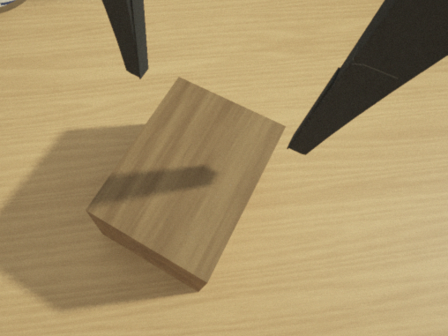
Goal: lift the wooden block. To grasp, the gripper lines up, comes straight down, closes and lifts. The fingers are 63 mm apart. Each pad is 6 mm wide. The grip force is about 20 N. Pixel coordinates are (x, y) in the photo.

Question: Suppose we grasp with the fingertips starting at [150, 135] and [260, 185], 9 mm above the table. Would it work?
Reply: Yes
